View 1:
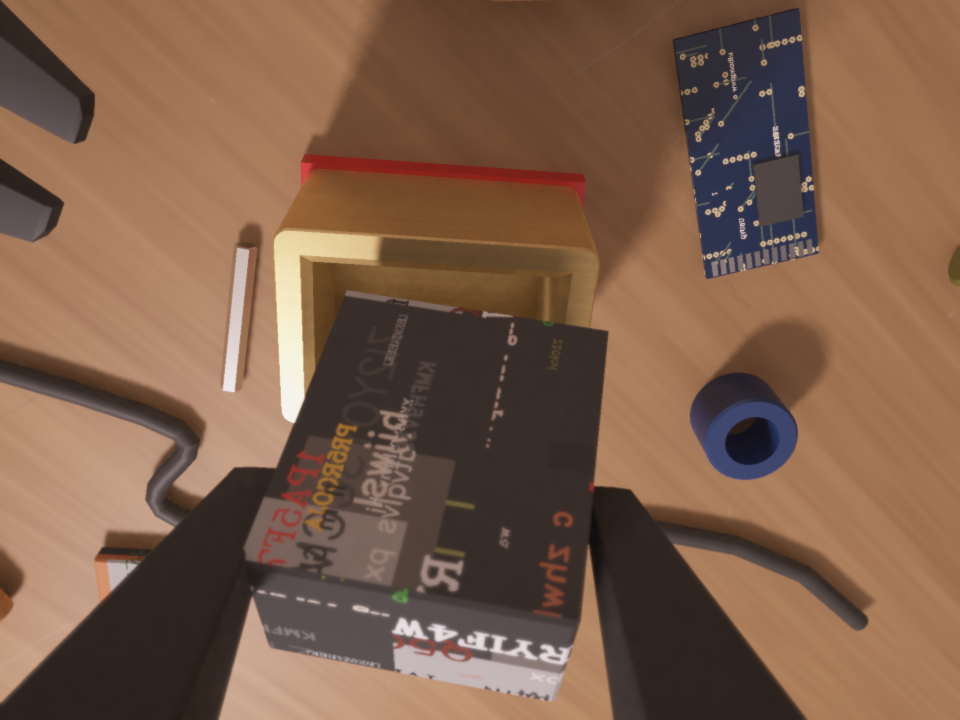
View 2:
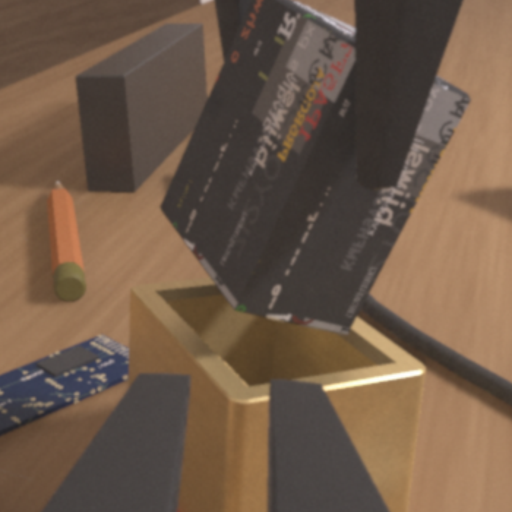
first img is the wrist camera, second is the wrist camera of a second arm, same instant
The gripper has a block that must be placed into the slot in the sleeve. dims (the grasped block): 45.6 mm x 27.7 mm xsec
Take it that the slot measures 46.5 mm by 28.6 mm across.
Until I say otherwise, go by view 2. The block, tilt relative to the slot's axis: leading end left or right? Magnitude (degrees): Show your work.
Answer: Leading end at (247, 270)
50 mm back along its center line: (350, 56)
If it were straight, that would be at (262, 34)
The difference has a component of 89.8 px right
At about 5.01 px/mm, that's 89.8 / 5.01 = 17.9 mm
Its rear end leans asin(17.9 / 50) = 21° that way, so its leading end points left
Final answer: left, 21 degrees
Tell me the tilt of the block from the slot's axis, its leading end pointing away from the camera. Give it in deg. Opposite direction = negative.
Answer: -1
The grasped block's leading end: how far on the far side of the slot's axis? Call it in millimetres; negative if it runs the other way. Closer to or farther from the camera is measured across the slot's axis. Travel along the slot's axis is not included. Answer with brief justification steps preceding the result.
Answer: View 2: leading end at (247, 270), slot at (267, 324)
View 1: leading end at (473, 360), slot at (432, 341)
Let g be the gap along the axis, d the offset away from view 2's camera, and s the offset to the right in view 2
s ≈ -5.0 mm
In view 2 it looks 11.2 mm out along the axis: 0.92 g + 0.39 d + 0.01 s = 11.2
In view 1 it looks 7.8 mm across the axis (right is positive): 0.9 d - 0.43 s = 7.8
Solving: g = 9.6 mm, d = 6.3 mm
Final answer: +6.3
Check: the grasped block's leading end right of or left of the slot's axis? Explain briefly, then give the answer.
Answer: Leading end at (247, 270), slot at (267, 324)
Gap along the axis ≈ 9.6 mm
Pushed straight in, it lands at (244, 311)
Its miss has a component of 23.4 px left
Scale that way ≈ 4.65 px/mm
Offset = 23.4 / 4.65 = 5.0 mm
Final answer: left
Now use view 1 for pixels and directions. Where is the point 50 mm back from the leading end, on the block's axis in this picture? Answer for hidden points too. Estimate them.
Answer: (414, 611)
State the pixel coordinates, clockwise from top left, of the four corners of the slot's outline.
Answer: (310, 265), (560, 282), (543, 410), (313, 396)
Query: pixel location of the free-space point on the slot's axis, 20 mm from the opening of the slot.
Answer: (428, 395)
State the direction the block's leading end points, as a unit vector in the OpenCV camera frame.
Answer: [0.17, -0.74, 0.65]
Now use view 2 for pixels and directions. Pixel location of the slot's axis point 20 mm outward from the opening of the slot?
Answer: (273, 234)
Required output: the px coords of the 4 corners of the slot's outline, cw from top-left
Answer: (165, 292), (278, 280), (383, 360), (253, 380)
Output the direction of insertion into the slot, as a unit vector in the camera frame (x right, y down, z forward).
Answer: [-0.07, 0.94, 0.32]
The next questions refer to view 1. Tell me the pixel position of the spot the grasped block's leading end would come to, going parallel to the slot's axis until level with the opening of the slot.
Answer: (473, 336)
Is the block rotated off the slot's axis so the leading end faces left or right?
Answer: right
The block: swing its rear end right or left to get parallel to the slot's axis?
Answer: right
